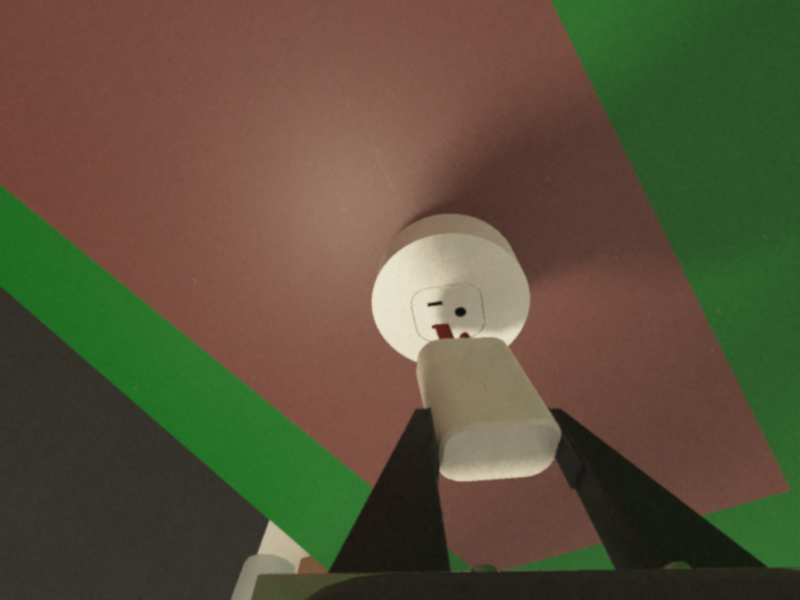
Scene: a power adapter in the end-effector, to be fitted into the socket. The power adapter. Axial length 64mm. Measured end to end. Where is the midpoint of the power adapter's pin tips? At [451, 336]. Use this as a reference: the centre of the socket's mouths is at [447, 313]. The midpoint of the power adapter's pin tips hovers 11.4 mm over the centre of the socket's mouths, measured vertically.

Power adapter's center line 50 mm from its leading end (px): [486, 419]
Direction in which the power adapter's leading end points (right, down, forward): [-0.10, -0.46, 0.88]
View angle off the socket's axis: 32°
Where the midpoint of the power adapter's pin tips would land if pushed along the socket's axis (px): [449, 322]
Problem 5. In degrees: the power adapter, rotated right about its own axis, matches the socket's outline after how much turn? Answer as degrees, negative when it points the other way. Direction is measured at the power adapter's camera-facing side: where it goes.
-13
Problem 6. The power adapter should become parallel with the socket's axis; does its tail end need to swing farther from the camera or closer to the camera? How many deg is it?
Farther, 1°
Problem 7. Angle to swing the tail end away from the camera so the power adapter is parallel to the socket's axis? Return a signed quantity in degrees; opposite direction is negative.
1
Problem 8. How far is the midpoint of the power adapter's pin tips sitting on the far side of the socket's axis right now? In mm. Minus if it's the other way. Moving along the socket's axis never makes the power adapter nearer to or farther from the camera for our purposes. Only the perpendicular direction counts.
4.9
